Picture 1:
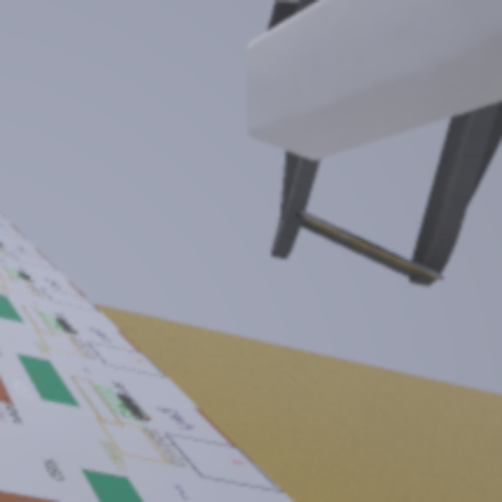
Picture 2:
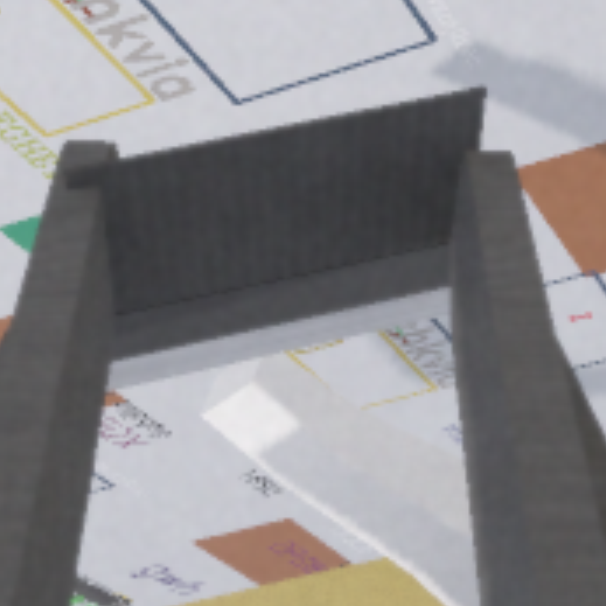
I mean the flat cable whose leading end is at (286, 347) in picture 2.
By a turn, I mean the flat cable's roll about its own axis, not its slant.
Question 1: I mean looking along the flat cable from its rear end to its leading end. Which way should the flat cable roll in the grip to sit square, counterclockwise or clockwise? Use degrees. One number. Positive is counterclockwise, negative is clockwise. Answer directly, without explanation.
-15

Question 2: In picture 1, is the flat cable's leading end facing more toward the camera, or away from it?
toward
